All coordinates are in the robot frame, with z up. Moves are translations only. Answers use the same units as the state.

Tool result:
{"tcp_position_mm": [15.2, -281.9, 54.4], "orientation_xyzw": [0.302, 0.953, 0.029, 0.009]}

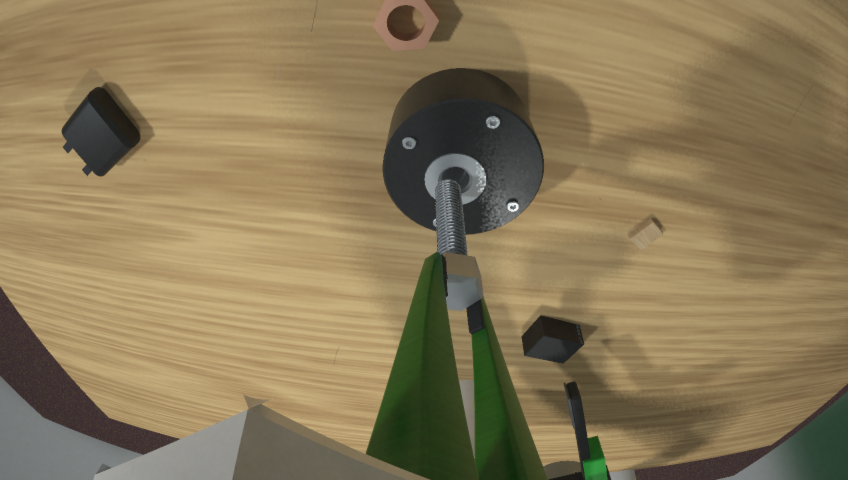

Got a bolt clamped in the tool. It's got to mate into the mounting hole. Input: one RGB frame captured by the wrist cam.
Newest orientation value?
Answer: [0.302, 0.953, 0.029, 0.009]

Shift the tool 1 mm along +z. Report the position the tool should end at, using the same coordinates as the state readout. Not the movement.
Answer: [15.2, -281.9, 55.4]
